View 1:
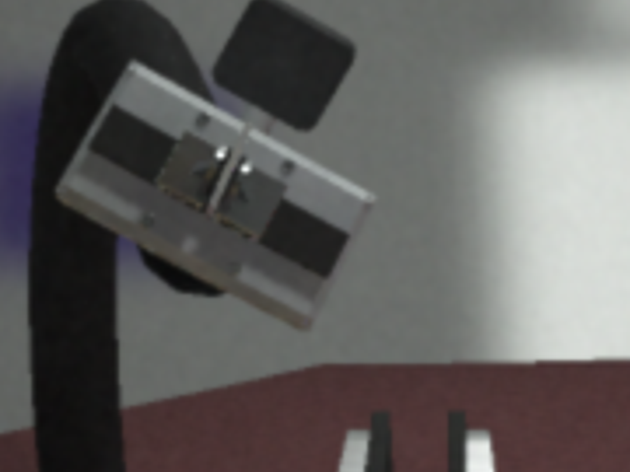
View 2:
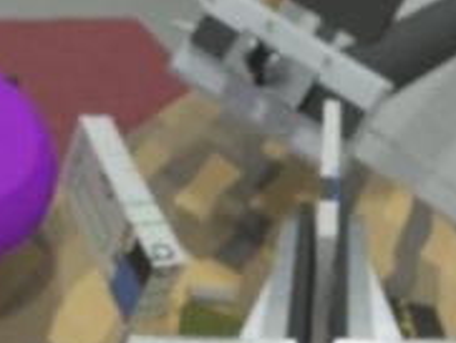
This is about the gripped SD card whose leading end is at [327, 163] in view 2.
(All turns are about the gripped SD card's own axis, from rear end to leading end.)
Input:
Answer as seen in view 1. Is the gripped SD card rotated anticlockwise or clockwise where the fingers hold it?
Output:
anticlockwise
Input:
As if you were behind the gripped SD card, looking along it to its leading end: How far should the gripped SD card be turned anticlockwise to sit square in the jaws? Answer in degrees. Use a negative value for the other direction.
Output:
5
